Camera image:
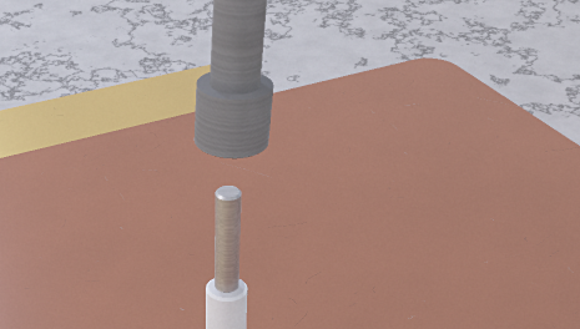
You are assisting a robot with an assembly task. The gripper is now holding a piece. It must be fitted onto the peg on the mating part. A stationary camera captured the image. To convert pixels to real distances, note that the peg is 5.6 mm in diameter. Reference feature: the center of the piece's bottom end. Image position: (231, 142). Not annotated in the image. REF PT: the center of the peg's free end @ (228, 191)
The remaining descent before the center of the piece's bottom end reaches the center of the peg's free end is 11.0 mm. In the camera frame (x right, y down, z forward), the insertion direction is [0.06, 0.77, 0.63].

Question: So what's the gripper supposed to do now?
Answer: Tilt the piece's top 2° left and 4° toward the camera, pivoting on its bottom. Shift the piece 1.9 mm toward the camera. Then guide it straight on.
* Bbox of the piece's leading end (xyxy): [194, 126, 268, 159]
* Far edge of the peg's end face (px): (228, 185)
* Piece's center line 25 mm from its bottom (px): (238, 24)
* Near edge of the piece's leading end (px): (231, 159)
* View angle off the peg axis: 57°
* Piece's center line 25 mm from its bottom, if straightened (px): (233, 28)
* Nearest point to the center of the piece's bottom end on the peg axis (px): (229, 146)
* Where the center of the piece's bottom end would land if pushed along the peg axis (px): (230, 186)
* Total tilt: 5°
